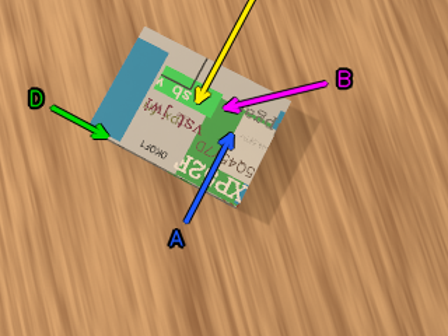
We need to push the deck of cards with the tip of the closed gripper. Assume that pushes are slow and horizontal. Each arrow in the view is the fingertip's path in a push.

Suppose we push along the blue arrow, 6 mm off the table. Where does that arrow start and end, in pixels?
From (186, 221) to (231, 135)

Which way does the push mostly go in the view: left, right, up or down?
up

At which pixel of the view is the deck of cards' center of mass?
(189, 117)

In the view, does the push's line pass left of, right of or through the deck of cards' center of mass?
Right of it

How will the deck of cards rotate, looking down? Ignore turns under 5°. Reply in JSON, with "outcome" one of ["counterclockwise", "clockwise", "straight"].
{"outcome": "counterclockwise"}
